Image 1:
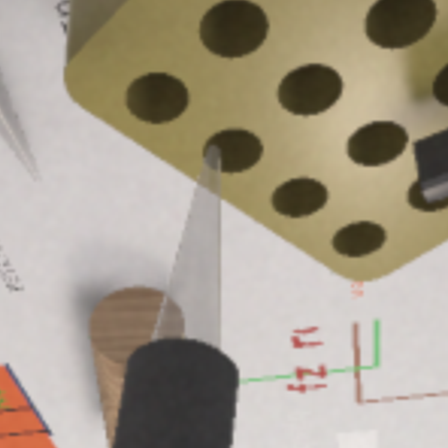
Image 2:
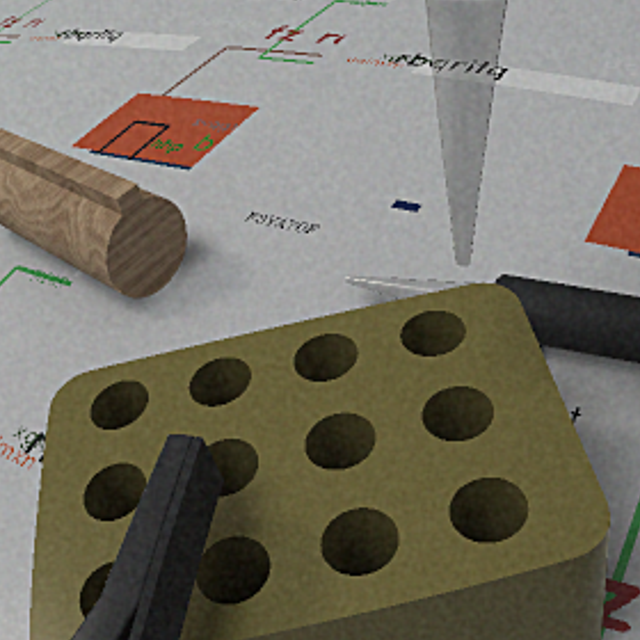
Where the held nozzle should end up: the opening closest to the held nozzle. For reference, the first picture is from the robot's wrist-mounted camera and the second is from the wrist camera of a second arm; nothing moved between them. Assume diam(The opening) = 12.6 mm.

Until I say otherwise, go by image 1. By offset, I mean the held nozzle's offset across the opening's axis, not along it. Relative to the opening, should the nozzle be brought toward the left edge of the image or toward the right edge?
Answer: It should be brought toward the right edge.

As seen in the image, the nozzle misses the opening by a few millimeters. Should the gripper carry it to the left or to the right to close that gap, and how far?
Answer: To the right, 4.3 mm

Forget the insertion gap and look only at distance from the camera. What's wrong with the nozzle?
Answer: Too close to the camera.

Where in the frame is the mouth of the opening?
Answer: (233, 29)

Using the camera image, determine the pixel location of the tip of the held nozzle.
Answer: (213, 151)

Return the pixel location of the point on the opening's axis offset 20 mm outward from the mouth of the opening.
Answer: (237, 109)

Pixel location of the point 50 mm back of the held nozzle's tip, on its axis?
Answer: (177, 411)

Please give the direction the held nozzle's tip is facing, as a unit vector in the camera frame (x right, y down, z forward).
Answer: [0.13, -0.88, 0.45]

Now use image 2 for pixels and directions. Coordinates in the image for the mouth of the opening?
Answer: (457, 413)

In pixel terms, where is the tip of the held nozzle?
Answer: (462, 262)

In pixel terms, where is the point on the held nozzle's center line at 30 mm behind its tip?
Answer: (464, 73)

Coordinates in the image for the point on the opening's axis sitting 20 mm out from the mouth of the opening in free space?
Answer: (446, 329)

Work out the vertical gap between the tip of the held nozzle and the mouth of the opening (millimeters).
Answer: 30.7 mm

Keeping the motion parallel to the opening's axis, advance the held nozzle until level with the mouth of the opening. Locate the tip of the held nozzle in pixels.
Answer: (477, 399)

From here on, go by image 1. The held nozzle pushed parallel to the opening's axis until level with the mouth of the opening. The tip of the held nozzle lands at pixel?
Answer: (209, 23)

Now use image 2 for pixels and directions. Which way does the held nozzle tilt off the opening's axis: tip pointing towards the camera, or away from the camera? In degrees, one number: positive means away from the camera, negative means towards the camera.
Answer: -5
